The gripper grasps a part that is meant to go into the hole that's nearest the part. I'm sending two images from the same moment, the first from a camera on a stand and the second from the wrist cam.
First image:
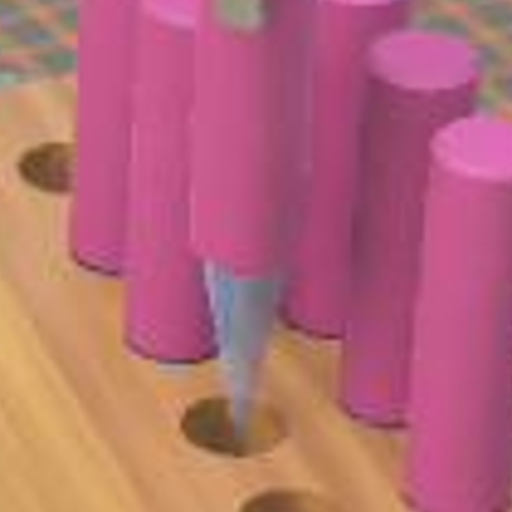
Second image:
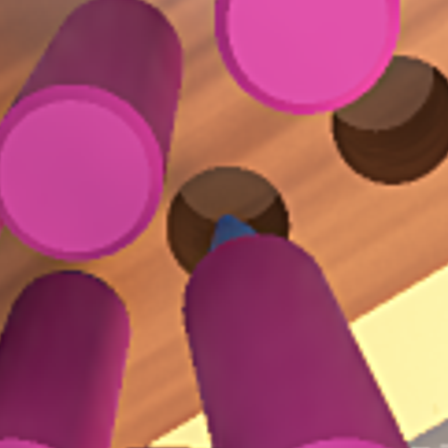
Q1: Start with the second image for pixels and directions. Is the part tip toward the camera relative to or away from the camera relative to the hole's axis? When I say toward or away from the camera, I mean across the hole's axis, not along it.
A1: Toward
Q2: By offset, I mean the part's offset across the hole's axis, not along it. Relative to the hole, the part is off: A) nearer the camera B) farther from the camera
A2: A
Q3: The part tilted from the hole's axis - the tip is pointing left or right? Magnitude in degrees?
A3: Left, 6°
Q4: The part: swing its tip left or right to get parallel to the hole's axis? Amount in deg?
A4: Right, 6°
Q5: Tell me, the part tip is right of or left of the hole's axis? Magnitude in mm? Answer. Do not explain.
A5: 0 mm
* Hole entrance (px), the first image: [233, 426]
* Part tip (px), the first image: [240, 417]
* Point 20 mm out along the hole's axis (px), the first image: [243, 286]
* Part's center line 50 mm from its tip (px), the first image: [253, 81]
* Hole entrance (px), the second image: [227, 227]
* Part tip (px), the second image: [227, 224]
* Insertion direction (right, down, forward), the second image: [0.03, -0.44, 0.90]
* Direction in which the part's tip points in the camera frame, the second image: [-0.07, -0.44, 0.89]
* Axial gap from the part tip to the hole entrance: 1 mm
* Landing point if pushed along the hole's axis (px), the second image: [227, 221]
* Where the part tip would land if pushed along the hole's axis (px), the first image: [239, 426]
